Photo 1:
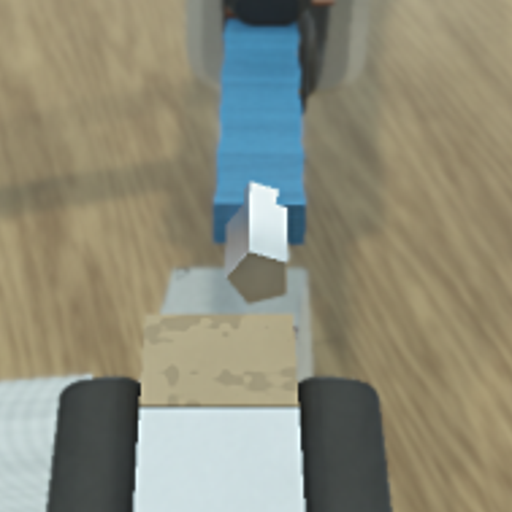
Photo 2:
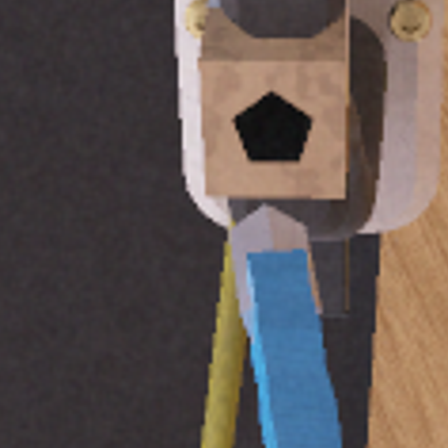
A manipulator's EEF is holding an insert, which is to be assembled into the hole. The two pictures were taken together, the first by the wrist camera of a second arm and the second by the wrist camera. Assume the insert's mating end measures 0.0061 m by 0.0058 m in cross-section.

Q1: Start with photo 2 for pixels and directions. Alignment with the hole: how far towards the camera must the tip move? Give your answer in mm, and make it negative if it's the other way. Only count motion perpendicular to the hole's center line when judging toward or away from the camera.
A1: 3.7
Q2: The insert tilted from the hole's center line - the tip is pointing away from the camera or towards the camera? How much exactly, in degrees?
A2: towards, 1°
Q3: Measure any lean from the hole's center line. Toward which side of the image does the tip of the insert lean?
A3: Left
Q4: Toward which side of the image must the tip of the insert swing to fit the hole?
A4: Right
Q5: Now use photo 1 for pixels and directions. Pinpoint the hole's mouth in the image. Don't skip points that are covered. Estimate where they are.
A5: (219, 365)
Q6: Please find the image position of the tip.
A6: (259, 278)
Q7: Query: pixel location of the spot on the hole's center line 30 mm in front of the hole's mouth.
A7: (219, 162)
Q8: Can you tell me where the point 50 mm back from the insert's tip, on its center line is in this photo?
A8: (260, 54)
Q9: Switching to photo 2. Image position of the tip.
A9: (266, 237)
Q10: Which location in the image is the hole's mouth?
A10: (273, 130)
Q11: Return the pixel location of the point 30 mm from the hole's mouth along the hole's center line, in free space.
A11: (255, 317)
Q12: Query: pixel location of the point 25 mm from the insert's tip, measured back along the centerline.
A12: (297, 416)
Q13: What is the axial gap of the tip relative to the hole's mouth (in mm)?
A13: 11.5 mm
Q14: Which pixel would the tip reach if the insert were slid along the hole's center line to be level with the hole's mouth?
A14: (272, 171)
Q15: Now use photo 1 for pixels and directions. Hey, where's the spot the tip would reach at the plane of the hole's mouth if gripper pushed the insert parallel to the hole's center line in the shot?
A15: (261, 364)
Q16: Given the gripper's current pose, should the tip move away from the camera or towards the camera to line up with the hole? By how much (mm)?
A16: away, 0.1 mm
